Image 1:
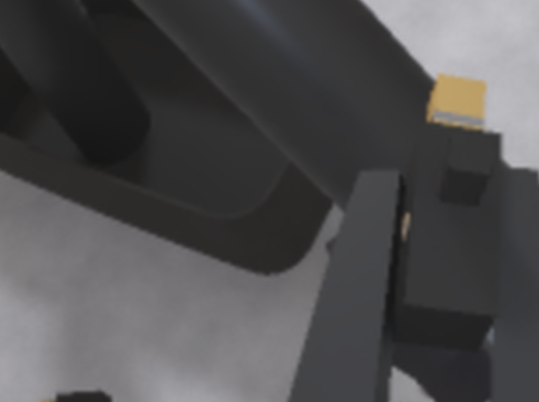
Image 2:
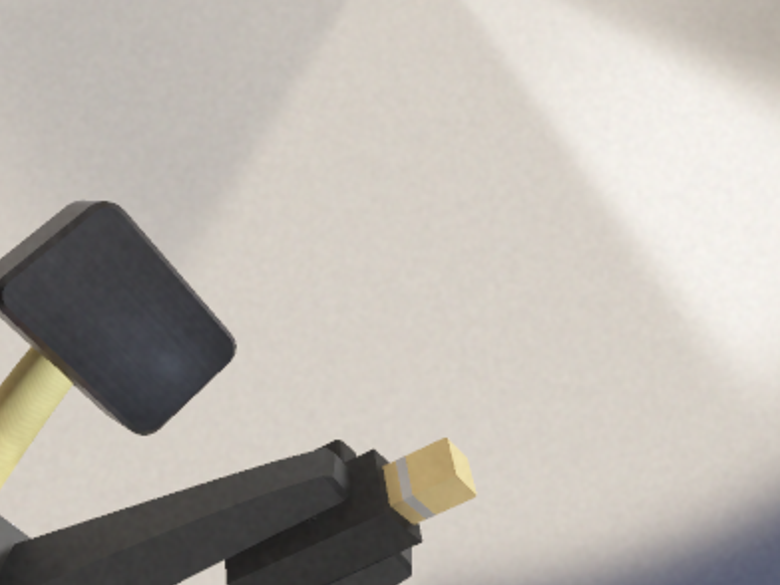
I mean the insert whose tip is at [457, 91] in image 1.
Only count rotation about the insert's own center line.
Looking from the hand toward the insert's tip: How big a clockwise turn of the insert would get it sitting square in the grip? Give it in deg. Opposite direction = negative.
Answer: -16.5
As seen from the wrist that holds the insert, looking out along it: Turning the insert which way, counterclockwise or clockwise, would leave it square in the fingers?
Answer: Counterclockwise
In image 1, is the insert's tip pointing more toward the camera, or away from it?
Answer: Away
